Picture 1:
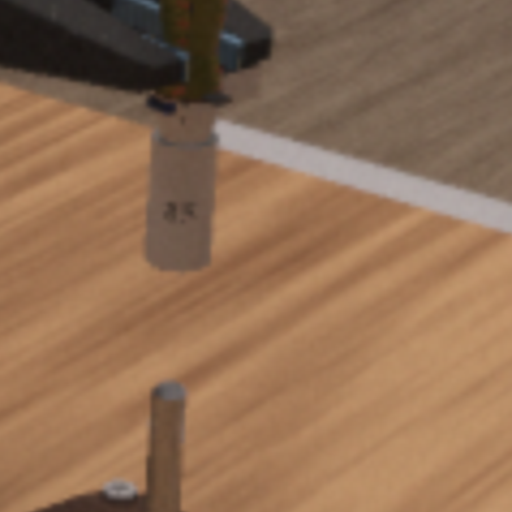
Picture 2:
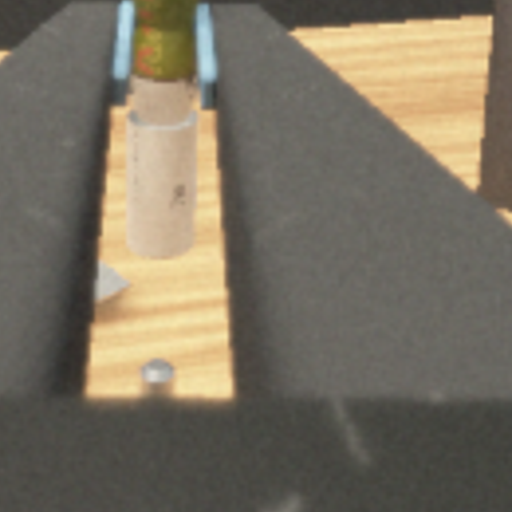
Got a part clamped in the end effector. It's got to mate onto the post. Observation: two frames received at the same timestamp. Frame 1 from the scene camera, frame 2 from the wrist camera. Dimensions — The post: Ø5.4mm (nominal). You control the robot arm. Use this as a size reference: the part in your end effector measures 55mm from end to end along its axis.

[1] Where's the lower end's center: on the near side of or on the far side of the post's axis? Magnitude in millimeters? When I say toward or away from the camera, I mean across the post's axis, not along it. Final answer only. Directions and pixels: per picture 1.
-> 0.0 mm
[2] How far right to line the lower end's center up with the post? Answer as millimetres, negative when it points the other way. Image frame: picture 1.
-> 0.0
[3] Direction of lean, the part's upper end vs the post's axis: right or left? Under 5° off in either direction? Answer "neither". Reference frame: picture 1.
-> neither
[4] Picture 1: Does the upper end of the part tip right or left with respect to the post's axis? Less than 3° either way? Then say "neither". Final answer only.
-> neither
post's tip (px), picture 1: (169, 384)
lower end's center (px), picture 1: (177, 260)
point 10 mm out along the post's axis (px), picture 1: (173, 322)
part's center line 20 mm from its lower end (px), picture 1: (185, 133)
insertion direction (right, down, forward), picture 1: [-0.07, 0.98, 0.19]
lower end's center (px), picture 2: (160, 242)
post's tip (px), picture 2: (157, 364)
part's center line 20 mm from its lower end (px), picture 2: (162, 113)
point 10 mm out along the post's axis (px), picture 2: (158, 304)
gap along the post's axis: 20.0 mm
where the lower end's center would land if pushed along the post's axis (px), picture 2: (157, 364)
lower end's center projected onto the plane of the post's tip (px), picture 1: (169, 384)
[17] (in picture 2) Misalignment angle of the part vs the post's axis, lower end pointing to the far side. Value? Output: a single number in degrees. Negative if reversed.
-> 0
